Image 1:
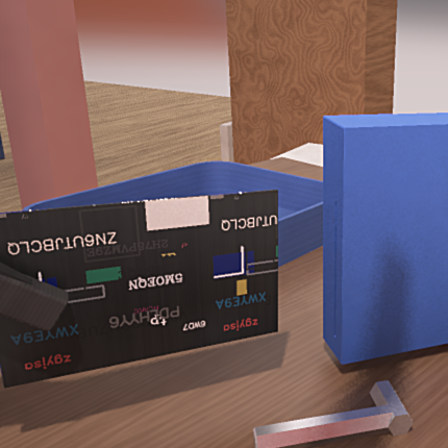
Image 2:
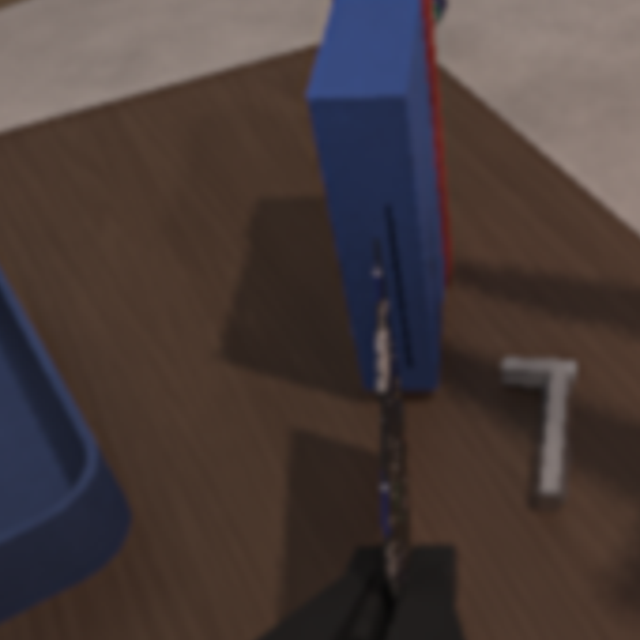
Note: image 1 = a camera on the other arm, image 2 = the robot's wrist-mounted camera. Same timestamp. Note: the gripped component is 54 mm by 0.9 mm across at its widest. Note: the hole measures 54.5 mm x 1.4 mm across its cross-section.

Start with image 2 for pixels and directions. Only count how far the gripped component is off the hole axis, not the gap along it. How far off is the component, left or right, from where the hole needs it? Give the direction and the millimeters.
1.4 mm left

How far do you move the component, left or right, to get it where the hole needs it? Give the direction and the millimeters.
1.4 mm right

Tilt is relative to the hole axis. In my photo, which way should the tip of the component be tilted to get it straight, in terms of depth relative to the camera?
Toward the camera

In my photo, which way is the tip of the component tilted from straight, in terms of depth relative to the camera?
Away from the camera

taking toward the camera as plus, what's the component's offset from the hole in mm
+6.0 mm

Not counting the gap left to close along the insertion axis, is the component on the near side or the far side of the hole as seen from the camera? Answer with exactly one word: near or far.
near

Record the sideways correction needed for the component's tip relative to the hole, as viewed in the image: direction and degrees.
Right, 6°

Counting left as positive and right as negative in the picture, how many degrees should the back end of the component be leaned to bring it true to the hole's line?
6°

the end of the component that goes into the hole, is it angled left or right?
left
